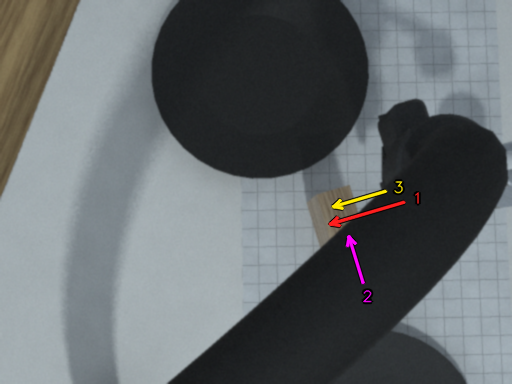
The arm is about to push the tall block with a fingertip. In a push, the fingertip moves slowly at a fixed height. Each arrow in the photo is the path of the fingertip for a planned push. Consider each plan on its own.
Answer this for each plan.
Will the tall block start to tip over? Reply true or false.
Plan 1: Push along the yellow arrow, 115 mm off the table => true
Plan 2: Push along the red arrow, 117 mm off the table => true
